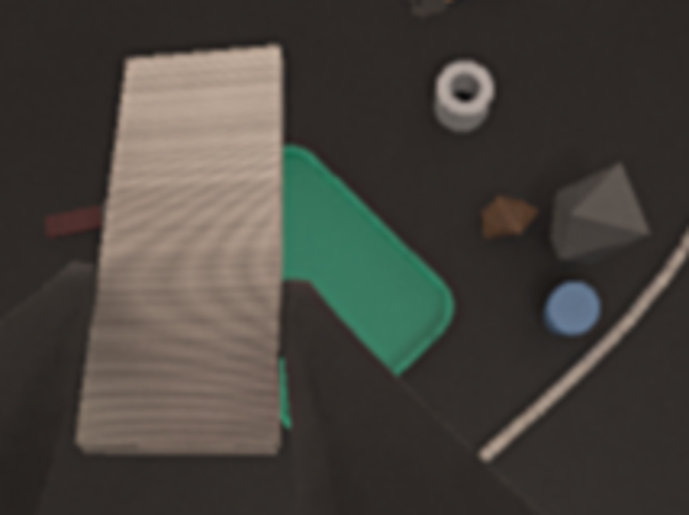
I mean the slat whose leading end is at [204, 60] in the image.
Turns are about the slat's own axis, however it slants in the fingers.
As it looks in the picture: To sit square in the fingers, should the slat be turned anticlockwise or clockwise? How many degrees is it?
13° clockwise
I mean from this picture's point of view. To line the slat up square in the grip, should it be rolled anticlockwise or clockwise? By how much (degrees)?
13° clockwise
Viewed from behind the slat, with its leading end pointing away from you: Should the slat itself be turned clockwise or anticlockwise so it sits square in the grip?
Clockwise
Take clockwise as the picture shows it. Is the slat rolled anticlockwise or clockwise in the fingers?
Anticlockwise
